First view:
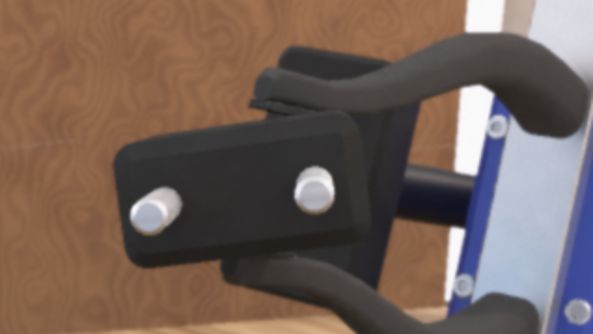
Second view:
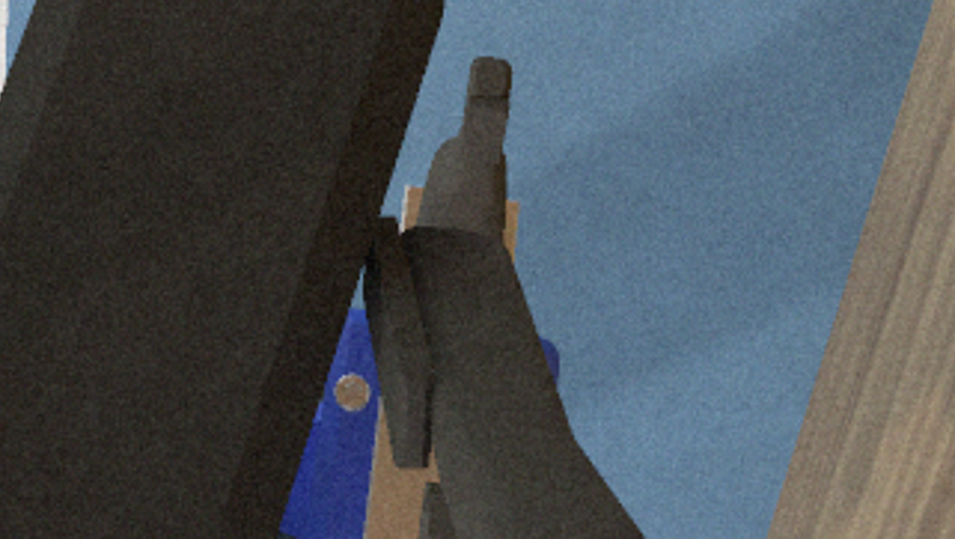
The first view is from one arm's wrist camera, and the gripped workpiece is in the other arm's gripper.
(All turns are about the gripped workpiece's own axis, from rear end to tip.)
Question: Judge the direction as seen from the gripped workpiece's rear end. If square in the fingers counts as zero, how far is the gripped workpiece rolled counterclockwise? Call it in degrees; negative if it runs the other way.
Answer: -18
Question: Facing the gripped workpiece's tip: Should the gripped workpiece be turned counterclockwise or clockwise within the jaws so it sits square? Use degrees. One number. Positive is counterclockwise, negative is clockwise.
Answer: -18
